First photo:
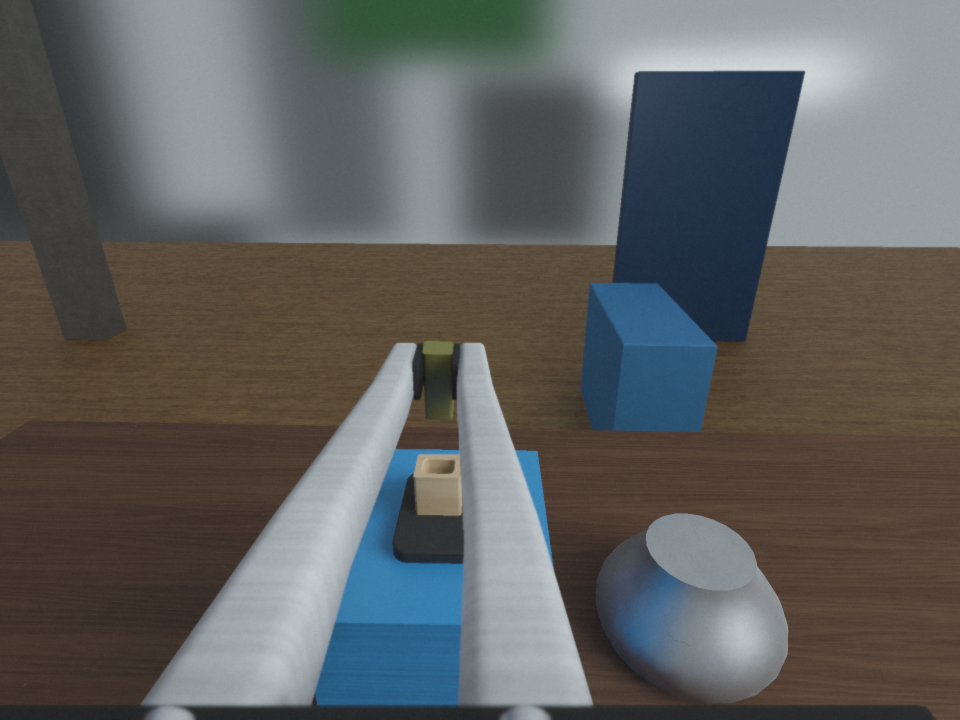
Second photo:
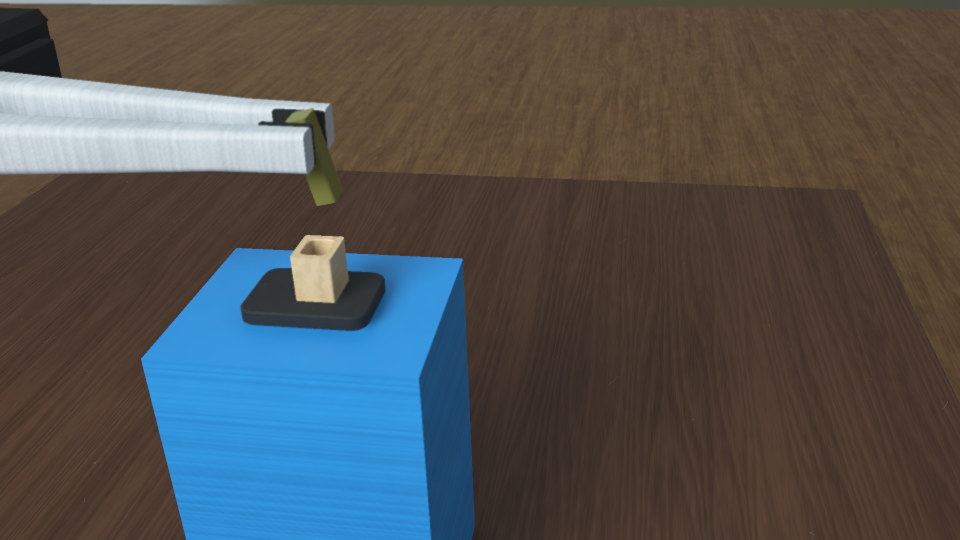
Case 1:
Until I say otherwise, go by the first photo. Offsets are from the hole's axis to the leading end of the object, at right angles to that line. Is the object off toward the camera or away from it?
away

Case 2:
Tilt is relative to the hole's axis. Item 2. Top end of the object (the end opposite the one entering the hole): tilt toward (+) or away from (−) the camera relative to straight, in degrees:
13°

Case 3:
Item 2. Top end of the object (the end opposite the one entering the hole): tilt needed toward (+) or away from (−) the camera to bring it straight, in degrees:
-13°

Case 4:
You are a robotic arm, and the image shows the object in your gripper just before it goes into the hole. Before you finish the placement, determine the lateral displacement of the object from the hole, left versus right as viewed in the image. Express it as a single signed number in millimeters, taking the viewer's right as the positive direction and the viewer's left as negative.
+1.0 mm

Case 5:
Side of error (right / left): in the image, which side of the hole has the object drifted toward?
Right

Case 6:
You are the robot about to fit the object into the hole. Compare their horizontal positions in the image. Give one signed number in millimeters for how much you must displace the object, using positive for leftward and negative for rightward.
+1.0 mm
